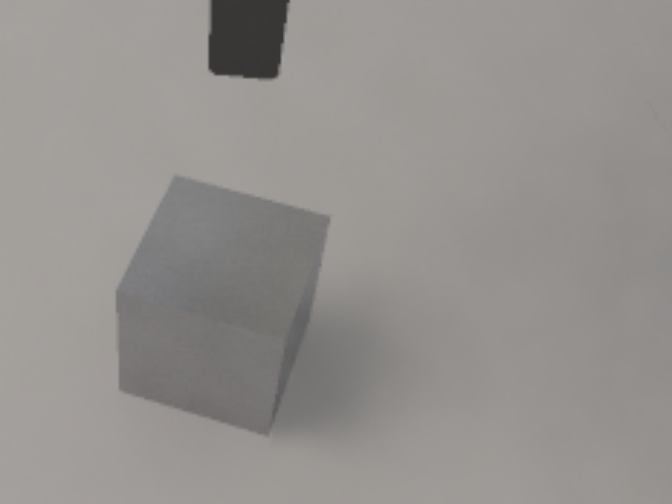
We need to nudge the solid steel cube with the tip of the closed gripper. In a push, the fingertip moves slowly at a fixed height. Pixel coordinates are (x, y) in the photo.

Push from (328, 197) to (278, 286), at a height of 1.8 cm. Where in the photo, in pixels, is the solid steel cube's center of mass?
(221, 306)

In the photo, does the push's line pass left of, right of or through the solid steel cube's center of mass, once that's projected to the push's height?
Right of it

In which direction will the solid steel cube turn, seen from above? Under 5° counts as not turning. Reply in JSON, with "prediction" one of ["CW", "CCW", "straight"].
{"prediction": "CW"}
